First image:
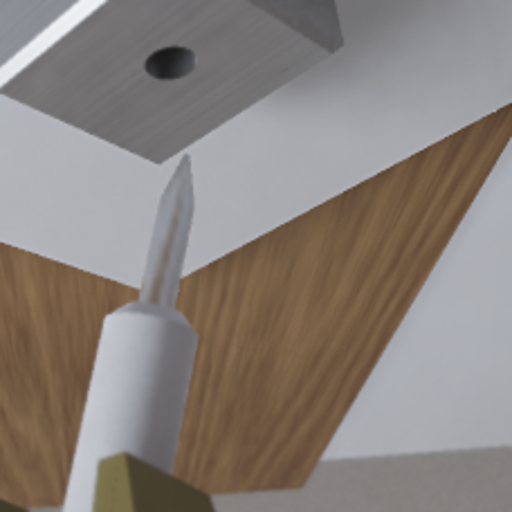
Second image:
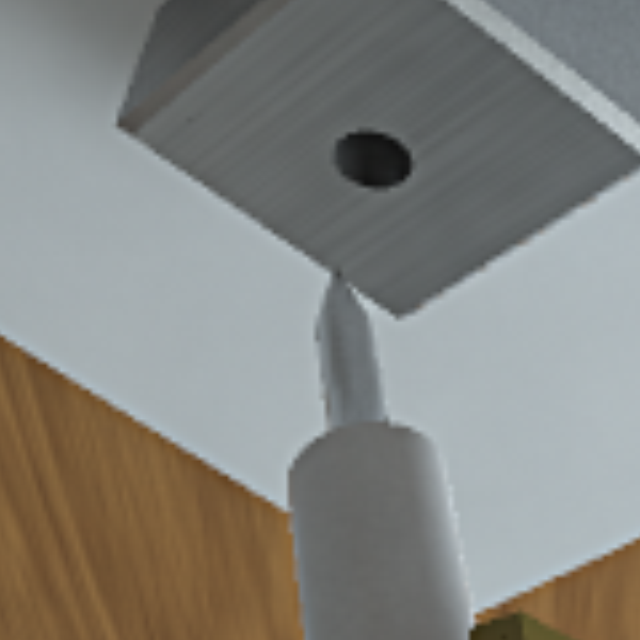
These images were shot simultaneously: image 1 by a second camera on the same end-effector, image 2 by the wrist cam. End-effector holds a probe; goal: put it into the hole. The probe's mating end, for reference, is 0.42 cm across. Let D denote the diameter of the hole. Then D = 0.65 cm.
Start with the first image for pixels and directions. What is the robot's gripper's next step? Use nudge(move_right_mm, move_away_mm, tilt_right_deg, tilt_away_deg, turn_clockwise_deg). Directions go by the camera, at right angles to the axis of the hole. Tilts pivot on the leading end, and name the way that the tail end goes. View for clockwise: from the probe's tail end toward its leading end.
nudge(-0.5, -0.8, 17, -7, 0)
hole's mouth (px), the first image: (170, 63)
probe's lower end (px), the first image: (186, 154)
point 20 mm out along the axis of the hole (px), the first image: (189, 204)
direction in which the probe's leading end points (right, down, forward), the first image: [0.21, -0.94, 0.26]
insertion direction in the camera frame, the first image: [-0.07, -0.91, 0.42]
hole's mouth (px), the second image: (372, 160)
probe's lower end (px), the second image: (335, 273)
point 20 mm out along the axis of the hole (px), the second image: (326, 354)
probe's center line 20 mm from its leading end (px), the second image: (363, 461)
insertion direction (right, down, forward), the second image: [0.15, -0.77, 0.62]
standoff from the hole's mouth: 12.8 mm
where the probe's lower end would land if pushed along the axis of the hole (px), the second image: (364, 153)
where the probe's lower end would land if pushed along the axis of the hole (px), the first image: (175, 67)

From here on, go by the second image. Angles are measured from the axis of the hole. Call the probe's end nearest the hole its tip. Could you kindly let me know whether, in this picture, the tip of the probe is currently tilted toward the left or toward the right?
The tip is tilted toward the left.
